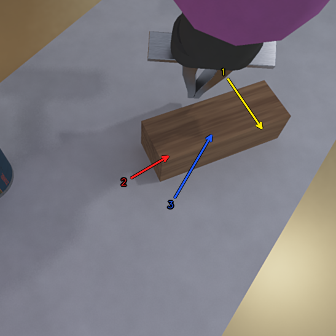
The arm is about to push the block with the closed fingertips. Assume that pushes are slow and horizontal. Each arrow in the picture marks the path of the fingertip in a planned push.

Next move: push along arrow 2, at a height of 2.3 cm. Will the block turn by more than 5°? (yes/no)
no
